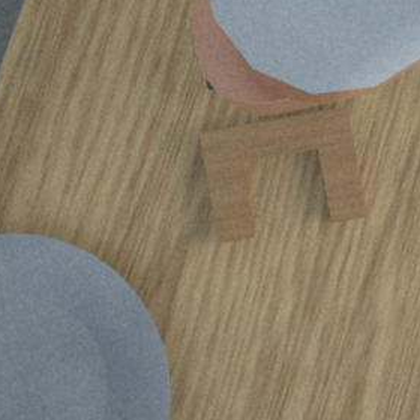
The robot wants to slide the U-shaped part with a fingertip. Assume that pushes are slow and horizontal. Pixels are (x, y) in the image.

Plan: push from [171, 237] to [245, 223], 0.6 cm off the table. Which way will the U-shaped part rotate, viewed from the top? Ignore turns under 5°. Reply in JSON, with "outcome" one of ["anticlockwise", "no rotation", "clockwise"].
{"outcome": "anticlockwise"}
